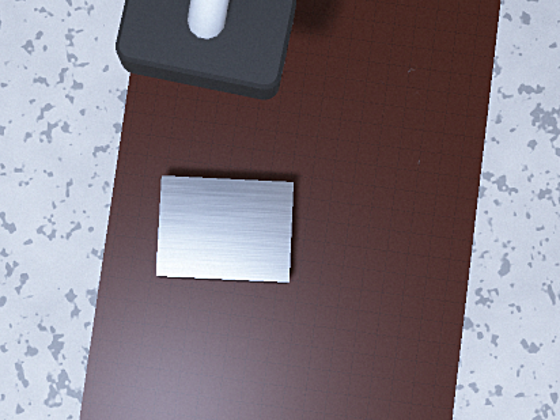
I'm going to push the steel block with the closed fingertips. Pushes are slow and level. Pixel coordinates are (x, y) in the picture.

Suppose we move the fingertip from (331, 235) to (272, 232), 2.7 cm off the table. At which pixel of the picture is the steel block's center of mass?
(225, 231)

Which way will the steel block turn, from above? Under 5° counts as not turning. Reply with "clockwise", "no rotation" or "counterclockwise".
no rotation
